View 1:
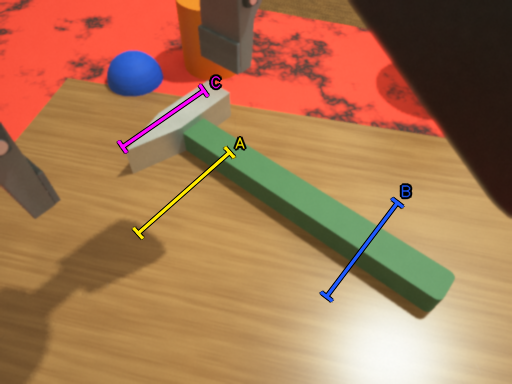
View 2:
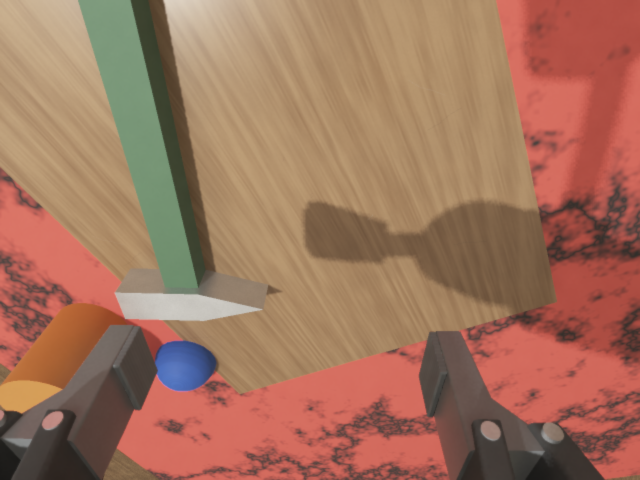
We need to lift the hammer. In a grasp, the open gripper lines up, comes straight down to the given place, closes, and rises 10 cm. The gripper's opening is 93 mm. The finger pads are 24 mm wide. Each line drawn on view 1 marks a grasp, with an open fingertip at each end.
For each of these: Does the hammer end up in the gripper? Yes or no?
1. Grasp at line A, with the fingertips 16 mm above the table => No
